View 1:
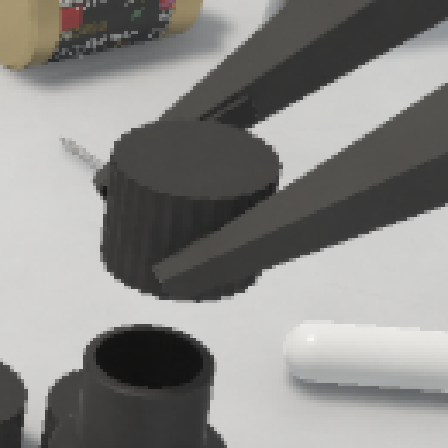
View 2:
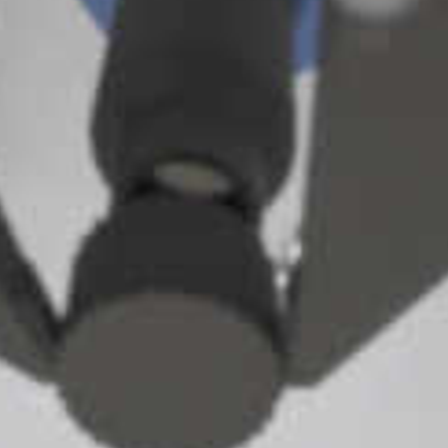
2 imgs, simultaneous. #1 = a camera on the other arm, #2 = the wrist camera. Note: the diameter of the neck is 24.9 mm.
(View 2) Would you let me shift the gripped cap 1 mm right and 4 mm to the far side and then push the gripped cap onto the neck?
Yes. It's already straight, so go ahead.
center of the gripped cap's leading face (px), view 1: [180, 258]
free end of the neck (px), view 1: [148, 358]
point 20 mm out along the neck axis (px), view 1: [158, 268]
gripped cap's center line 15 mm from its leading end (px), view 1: [191, 186]
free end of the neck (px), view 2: [185, 224]
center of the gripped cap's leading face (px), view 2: [174, 288]
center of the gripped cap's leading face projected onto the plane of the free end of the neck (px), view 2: [183, 201]
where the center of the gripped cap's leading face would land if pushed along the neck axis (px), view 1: [169, 355]
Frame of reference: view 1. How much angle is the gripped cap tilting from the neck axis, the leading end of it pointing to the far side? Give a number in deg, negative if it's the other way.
+1
